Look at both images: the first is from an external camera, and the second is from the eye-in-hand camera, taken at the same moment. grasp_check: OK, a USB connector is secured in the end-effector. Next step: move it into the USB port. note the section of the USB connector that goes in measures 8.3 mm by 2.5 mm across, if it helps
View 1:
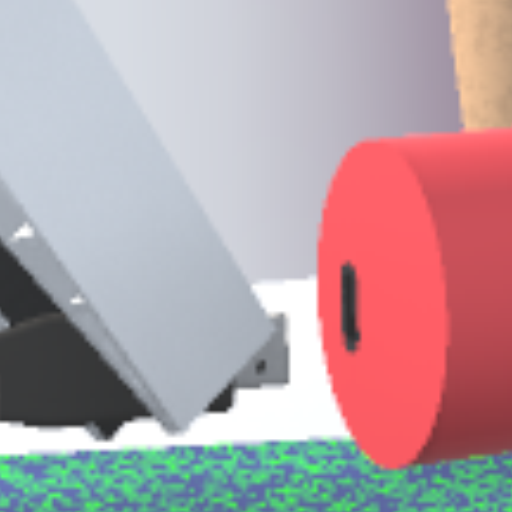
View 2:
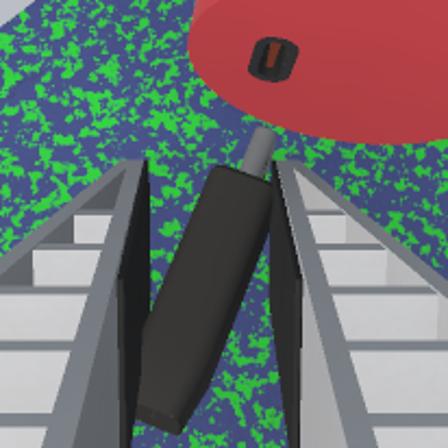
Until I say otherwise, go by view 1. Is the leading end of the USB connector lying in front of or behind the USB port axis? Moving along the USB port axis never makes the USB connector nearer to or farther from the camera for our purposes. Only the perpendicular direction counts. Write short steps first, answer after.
View 1: tip at x=286, y=349, USB port at x=349, y=307
View 2: tip at x=265, y=141, USB port at x=272, y=60
Let g be the gap along the axis, d the offset away from view 1's camera, and s the offset downward in view 1
s ≈ 4.0 mm
In view 1 it looks 7.7 mm out along the axis: 0.92 g + 0.38 d = 7.7
In view 2 it looks 0.7 mm across the axis (right is positive): -1.0 d + 0.02 s = 0.7
Solving: g = 8.6 mm, d = -0.6 mm
=> In front

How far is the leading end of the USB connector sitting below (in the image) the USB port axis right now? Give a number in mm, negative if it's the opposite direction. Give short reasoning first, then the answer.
Tip at x=286, y=349, USB port at x=349, y=307
Gap along the axis ≈ 8.6 mm
Pushed straight in, it lands at x=354, y=341
Its miss has a component of 33.7 px toward the bottom of the picture
Scale that way ≈ 8.49 px/mm
Offset = 33.7 / 8.49 = 4.0 mm
=> +4.0

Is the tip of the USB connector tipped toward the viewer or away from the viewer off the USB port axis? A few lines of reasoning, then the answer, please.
If it were straight, the USB connector would be seen about 68° from end-on
It's seen about 80° from end-on
Its rear end leans 80 - 68 = 12° away from the viewer, so its tip points toward the viewer
=> Toward

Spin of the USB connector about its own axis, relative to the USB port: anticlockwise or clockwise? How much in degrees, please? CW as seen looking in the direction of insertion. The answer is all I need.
Anticlockwise, 6 degrees

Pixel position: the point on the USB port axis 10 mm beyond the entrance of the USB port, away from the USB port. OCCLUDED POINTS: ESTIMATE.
x=271, y=316

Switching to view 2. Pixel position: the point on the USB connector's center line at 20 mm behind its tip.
x=201, y=297

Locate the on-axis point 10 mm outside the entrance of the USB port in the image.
x=259, y=137

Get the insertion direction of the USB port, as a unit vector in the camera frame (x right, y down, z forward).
[0.17, -0.89, 0.42]

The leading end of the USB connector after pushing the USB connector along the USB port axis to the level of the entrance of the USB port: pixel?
x=276, y=76

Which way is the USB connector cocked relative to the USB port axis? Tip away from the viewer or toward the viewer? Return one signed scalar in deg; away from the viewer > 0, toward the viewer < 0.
+1

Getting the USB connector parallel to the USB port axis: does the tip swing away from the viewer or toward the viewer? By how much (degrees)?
Toward, 1 degree

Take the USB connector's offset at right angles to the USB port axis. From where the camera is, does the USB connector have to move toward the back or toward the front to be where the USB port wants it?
front

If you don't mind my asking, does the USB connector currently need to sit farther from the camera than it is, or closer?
closer
